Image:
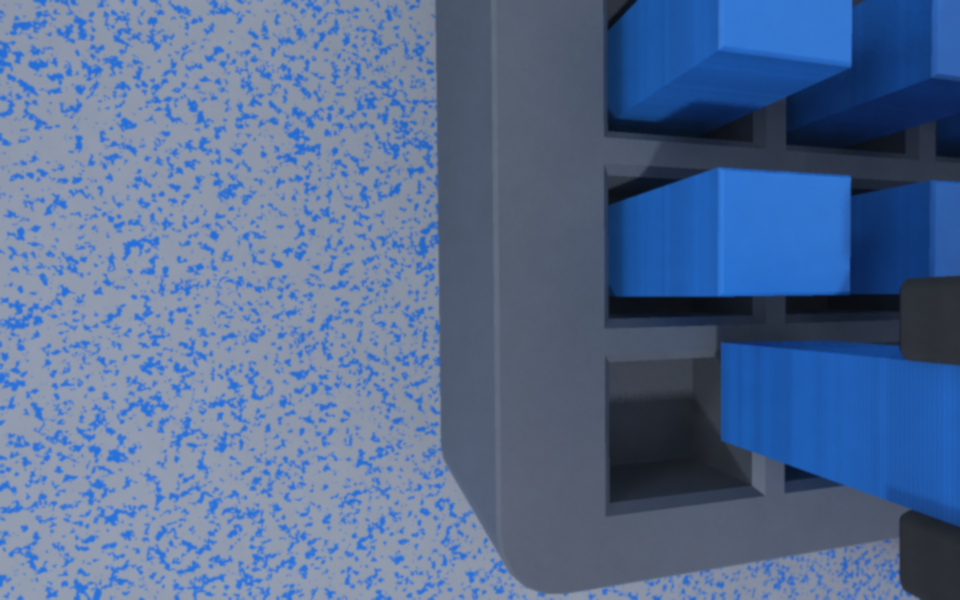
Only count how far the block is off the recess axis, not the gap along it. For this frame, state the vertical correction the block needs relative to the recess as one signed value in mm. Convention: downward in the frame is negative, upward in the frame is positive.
-8.3 mm
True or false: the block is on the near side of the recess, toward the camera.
False
